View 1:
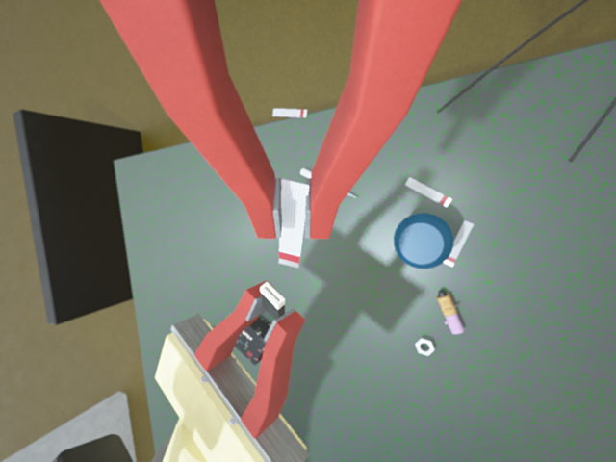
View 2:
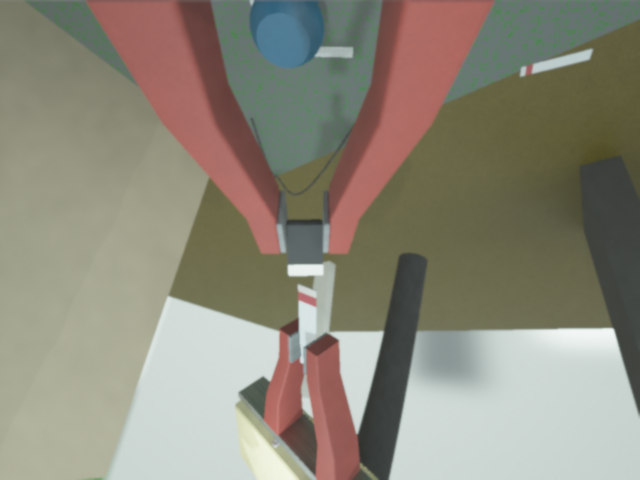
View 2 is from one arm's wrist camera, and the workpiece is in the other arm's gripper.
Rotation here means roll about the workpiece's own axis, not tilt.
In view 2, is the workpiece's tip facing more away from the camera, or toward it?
toward
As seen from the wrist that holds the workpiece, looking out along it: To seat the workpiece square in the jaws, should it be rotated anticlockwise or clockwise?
anticlockwise
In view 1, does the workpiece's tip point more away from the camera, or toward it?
away
